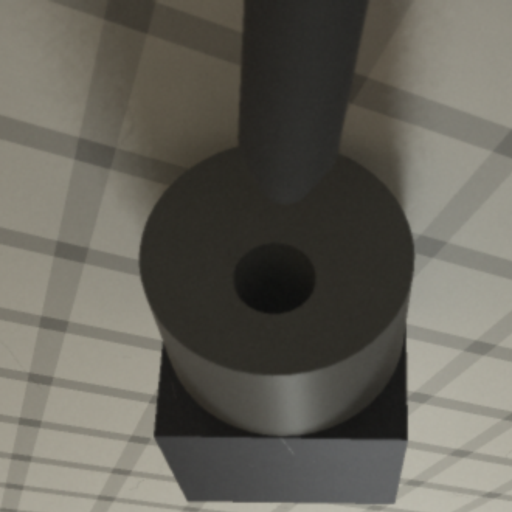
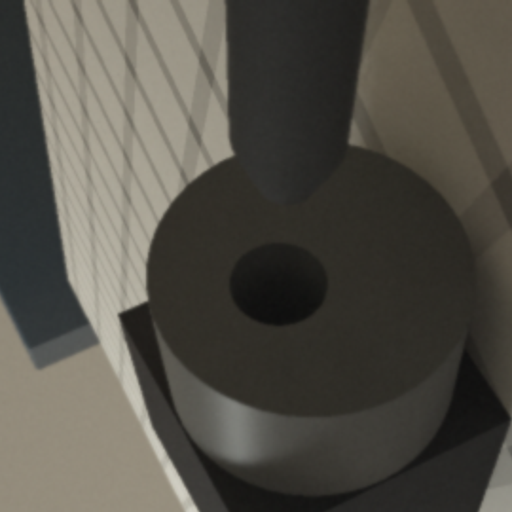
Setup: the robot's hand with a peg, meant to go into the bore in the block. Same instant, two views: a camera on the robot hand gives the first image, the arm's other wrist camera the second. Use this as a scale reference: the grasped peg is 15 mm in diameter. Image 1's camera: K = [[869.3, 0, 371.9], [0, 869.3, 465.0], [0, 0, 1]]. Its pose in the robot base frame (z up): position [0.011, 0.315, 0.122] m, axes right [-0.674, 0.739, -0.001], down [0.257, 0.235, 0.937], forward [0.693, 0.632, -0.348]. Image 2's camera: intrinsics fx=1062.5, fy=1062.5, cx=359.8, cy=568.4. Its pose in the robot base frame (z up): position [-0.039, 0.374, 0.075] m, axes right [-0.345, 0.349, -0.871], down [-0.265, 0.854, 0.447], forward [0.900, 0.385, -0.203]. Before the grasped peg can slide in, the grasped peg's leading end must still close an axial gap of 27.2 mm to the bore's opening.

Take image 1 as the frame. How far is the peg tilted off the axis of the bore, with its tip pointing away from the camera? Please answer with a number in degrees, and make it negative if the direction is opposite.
1
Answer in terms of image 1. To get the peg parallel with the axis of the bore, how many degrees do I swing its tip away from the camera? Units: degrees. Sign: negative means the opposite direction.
-1
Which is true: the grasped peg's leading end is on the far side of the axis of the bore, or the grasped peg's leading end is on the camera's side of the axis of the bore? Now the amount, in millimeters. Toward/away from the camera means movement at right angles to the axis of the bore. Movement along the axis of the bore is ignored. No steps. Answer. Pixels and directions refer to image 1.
0.1 mm to the far side
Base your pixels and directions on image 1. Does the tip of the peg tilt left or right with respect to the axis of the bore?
left
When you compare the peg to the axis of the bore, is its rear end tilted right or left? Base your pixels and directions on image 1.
right
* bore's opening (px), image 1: (274, 278)
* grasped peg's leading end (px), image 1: (283, 181)
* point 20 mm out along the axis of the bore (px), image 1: (266, 211)
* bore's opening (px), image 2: (278, 283)
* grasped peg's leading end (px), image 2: (286, 176)
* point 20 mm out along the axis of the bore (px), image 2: (274, 197)
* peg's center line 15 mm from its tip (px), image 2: (290, 102)
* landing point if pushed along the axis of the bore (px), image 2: (290, 297)
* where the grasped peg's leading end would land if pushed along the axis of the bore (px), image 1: (291, 276)
